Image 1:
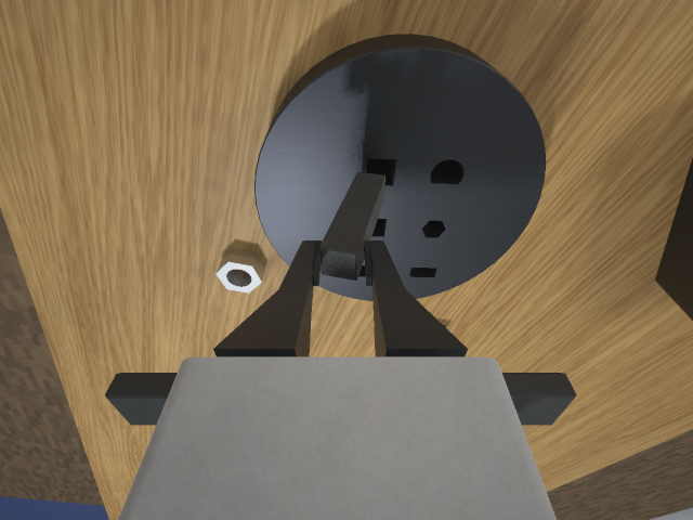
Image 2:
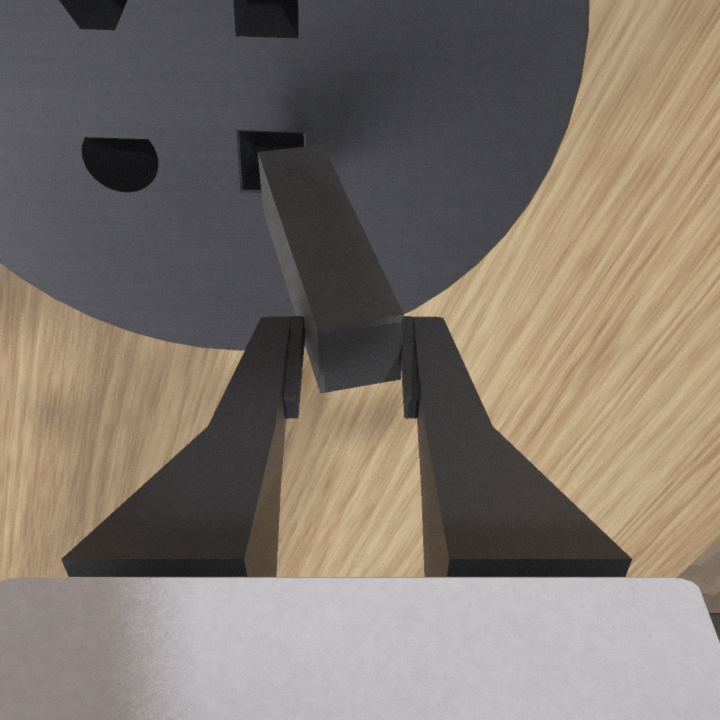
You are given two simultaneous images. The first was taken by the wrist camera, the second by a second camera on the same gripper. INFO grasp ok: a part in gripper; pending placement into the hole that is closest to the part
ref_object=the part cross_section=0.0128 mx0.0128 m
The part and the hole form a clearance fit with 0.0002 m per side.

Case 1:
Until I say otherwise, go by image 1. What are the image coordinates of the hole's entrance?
(380, 173)
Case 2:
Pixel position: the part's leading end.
(370, 185)
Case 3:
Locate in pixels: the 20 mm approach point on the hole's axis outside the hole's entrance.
(383, 195)
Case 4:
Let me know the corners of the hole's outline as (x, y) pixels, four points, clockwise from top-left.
(367, 159), (396, 160), (392, 186), (365, 185)
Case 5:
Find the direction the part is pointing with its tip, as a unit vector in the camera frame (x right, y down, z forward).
[0.25, -0.63, 0.74]
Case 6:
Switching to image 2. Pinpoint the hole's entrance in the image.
(272, 163)
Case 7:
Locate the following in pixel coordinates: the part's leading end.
(291, 176)
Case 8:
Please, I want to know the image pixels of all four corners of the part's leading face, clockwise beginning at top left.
(261, 153), (319, 146), (320, 198), (265, 205)
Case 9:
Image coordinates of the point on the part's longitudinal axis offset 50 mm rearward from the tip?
(351, 331)
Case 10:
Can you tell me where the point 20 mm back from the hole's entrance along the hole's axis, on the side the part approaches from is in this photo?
(263, 211)
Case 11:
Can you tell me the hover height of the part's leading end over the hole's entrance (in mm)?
9.0 mm
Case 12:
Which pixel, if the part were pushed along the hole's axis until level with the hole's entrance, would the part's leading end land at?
(294, 156)
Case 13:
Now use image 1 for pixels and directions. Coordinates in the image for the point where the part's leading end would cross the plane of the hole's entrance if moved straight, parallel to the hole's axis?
(369, 176)
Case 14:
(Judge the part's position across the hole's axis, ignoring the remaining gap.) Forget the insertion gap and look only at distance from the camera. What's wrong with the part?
Too far from the camera.
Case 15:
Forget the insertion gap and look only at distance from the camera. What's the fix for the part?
Move it toward the camera.
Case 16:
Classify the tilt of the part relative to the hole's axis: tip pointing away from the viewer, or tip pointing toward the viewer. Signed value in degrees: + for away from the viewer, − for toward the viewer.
4
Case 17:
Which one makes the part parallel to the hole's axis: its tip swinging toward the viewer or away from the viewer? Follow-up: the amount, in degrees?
toward, 4 degrees
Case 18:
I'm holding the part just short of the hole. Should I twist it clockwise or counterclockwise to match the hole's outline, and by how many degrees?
Clockwise, 2 degrees.
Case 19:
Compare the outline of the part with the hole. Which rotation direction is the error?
Counterclockwise
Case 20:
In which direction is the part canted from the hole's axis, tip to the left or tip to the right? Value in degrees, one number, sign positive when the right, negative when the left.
14
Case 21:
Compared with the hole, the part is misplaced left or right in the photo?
Left
